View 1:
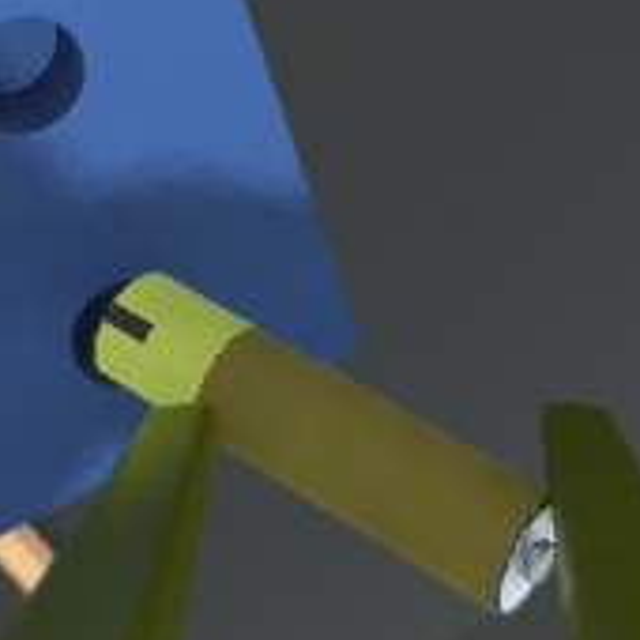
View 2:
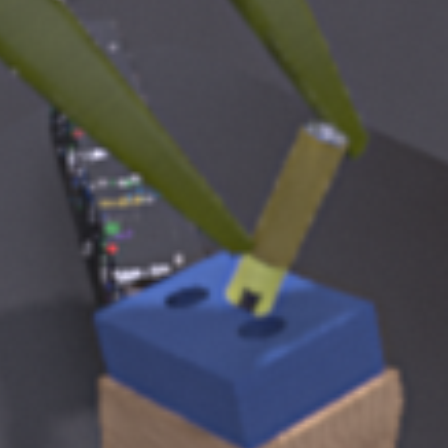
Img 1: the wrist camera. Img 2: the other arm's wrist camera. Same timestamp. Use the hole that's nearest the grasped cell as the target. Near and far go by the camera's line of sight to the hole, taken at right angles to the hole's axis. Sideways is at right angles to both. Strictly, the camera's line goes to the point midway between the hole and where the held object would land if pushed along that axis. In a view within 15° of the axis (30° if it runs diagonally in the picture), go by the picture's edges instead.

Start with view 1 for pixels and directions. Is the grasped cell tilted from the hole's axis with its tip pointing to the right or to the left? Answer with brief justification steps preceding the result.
Tip at (131, 322)
30 mm back along its center line: (391, 475)
If it were straight, that would be at (236, 493)
The difference has a component of 148.1 px to the right
At about 12.46 px/mm, that's 148.1 / 12.46 = 11.9 mm
Its back end leans asin(11.9 / 30) = 23° that way, so its tip points to the left
=> Left
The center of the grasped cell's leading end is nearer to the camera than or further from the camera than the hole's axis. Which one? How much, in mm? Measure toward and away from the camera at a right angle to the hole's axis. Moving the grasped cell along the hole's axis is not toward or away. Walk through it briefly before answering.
View 1: tip at (131, 322), hole at (128, 333)
View 2: tip at (246, 302), hole at (261, 327)
Let g be the gap along the axis, d the offset away from view 1's camera, and s the offset to the right in view 1
s ≈ 0.8 mm
In view 1 it looks -0.8 mm out along the axis: 0.53 g + 0.85 d = -0.8
In view 2 it looks 6.3 mm out along the axis: 0.9 g - 0.34 d + 0.29 s = 6.3
Solving: g = 5.2 mm, d = -4.2 mm
=> Nearer, 4.2 mm
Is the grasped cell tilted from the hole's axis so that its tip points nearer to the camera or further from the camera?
Nearer
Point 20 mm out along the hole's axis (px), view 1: (191, 437)
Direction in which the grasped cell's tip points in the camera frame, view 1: [-0.82, -0.34, 0.46]
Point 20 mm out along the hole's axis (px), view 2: (245, 247)
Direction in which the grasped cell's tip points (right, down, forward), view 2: [-0.37, 0.87, 0.33]
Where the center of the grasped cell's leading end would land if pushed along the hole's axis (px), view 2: (251, 322)
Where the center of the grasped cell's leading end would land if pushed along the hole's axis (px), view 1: (116, 298)
